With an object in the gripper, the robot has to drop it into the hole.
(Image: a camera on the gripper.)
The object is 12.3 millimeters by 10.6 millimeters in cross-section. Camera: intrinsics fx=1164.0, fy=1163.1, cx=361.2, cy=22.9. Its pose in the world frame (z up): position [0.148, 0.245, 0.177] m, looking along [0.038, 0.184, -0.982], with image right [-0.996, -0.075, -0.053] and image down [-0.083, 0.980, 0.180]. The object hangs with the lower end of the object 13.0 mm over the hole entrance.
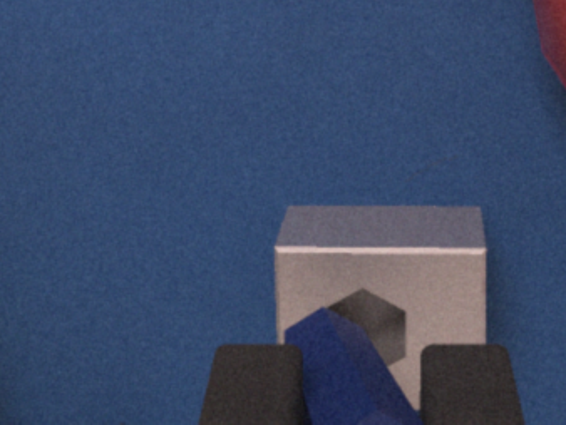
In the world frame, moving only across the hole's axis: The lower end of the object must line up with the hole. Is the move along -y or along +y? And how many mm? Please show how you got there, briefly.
Move right ≈ 5.2 mm, along [-1.00, 0.07, 0.00]
Move farther from the camera ≈ 2.7 mm, along [0.07, 1.00, 0.00]
y: 5.2 × 0.07 + 2.7 × 1.0 = 3.1 mm
Final answer: 3.1 mm +y
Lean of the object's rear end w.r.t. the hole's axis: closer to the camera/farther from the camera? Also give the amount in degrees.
15 degrees closer
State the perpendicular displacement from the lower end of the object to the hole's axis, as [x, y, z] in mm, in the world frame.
[-5.0, 3.0, 0.0]
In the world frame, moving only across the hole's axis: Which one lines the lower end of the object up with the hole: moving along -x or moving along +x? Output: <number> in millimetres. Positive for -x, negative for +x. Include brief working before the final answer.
Move right ≈ 5.2 mm, along [-1.00, 0.07, 0.00]
Move farther from the camera ≈ 2.7 mm, along [0.07, 1.00, 0.00]
x: 5.2 × -1.0 + 2.7 × 0.07 = -5.0 mm
Final answer: +5.0
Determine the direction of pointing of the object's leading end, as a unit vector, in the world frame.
[0.17, 0.24, -0.96]
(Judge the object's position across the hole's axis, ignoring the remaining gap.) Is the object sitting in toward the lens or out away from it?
in
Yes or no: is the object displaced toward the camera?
Yes
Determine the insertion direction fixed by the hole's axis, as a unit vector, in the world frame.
[0.00, 0.00, -1.00]
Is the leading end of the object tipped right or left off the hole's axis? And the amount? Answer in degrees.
9 degrees left
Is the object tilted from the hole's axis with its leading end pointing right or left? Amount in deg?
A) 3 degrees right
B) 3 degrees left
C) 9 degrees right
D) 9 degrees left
D
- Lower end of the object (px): x=323, y=352
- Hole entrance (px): x=363, y=333
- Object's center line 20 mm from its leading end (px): x=340, y=391
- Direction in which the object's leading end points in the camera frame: [-0.13, 0.05, 0.99]
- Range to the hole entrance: 17.6 cm
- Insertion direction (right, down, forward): [0.05, -0.18, 0.98]
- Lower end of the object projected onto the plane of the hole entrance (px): x=331, y=311
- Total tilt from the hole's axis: 17 degrees
